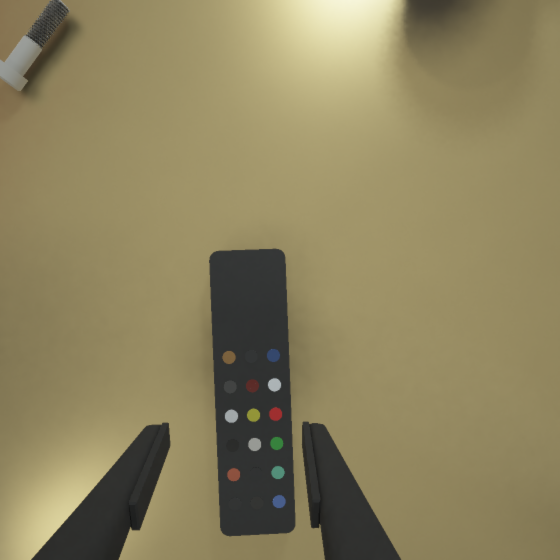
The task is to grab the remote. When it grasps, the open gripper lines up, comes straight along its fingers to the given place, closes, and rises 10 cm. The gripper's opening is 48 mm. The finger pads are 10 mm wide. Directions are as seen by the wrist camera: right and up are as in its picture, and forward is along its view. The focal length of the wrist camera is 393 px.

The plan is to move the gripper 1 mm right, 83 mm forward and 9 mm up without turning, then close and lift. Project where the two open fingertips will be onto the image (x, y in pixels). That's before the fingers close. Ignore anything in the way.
(212, 360) and (296, 360)

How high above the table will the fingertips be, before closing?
4 mm

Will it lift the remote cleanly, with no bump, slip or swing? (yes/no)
yes

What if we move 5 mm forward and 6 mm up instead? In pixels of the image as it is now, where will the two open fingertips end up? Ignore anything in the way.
(173, 412) and (301, 411)

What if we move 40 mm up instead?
(170, 324) and (301, 324)

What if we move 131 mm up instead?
(170, 73) and (301, 75)

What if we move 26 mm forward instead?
(186, 410) and (298, 409)
